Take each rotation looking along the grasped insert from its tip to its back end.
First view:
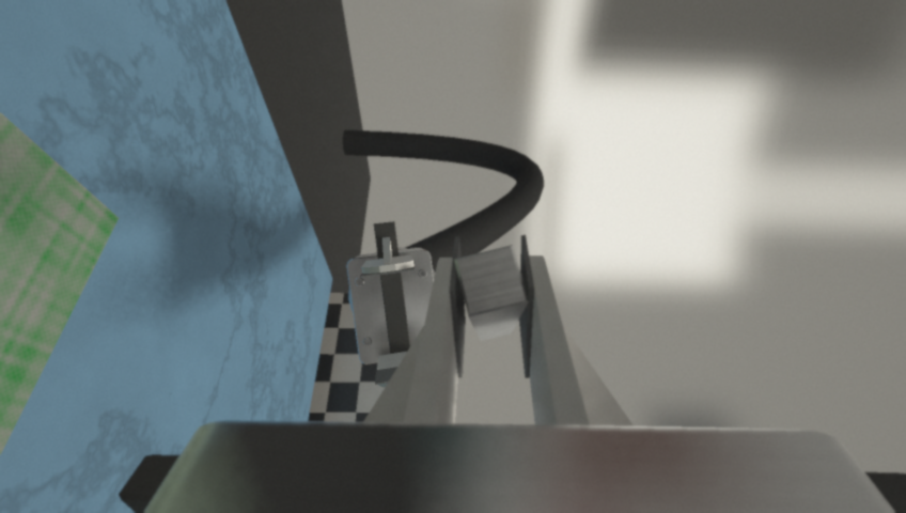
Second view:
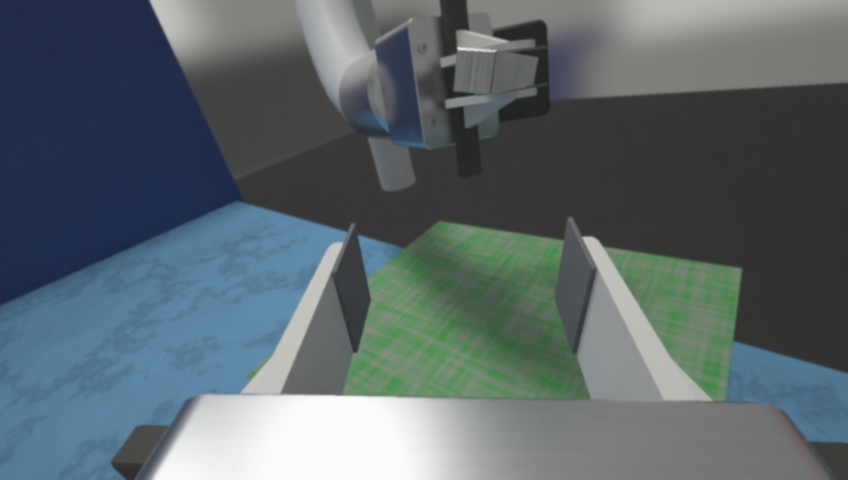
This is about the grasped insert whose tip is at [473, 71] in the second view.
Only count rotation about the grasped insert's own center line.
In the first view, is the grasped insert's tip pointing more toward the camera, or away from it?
Away
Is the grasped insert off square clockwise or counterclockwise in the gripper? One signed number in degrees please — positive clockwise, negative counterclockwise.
13
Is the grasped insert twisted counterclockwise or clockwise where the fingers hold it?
Clockwise
